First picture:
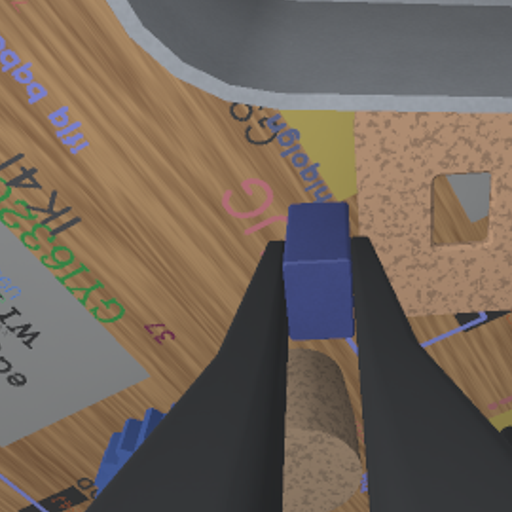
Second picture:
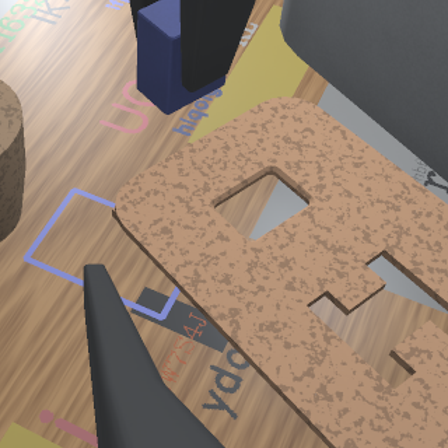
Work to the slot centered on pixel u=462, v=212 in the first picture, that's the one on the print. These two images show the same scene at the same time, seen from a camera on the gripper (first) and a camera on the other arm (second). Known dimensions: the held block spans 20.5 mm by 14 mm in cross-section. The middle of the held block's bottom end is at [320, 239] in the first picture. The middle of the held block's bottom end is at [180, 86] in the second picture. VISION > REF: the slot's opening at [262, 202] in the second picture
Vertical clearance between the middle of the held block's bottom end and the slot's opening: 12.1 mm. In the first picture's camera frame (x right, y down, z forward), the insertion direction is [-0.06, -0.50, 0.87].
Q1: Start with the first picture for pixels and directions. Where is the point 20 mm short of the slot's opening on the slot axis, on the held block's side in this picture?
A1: [478, 254]
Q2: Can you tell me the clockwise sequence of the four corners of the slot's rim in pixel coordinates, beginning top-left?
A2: [434, 177], [493, 174], [489, 245], [434, 248]
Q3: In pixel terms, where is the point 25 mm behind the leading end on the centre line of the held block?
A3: [319, 301]
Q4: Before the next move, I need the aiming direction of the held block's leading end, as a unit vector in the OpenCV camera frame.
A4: [-0.05, -0.49, 0.87]
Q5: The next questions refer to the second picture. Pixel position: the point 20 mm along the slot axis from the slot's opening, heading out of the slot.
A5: [274, 149]
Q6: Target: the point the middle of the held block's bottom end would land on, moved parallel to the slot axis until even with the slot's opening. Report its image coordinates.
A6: [178, 118]
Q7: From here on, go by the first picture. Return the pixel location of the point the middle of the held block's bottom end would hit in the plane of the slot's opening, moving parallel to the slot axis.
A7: [320, 214]
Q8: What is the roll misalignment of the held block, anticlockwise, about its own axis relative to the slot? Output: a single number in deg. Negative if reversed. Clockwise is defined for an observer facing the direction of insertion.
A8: -1
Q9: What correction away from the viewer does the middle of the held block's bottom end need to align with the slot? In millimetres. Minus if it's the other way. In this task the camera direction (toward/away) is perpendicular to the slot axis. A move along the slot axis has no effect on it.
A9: 7.2
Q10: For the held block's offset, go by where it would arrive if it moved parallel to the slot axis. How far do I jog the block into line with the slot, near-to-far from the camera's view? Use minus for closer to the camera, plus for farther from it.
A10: +7.2 mm
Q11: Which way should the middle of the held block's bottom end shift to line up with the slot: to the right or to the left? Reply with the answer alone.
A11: right
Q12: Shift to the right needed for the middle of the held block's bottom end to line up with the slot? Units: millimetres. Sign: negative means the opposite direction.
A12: 36.1
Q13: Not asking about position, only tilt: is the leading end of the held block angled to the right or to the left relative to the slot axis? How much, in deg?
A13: 0 deg
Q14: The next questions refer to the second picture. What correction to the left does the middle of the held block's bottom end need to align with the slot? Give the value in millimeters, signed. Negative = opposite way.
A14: -25.5
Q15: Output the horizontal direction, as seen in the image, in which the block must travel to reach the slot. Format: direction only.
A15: right
